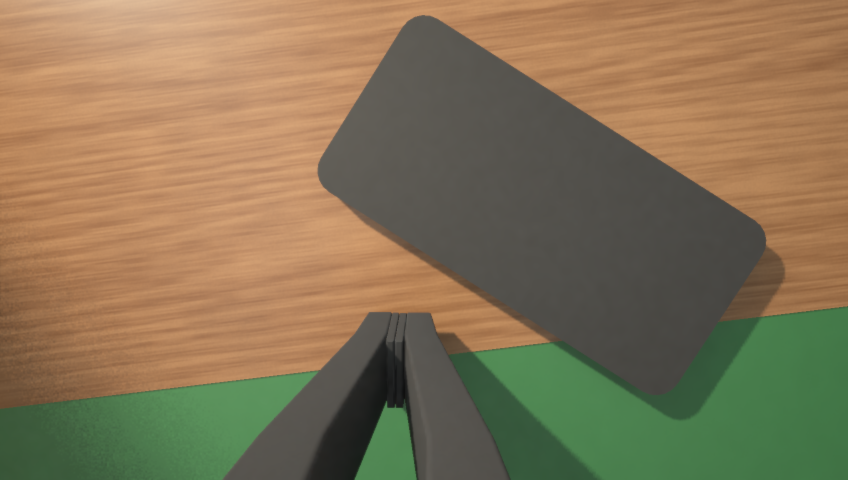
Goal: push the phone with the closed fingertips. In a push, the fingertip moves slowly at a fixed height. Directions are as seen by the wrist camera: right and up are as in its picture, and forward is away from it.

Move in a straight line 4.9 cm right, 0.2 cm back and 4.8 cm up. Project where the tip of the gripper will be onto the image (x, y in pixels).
(543, 202)

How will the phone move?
It slides along with almost no turn.

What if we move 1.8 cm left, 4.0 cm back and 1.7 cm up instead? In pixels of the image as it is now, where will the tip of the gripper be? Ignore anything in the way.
(320, 312)
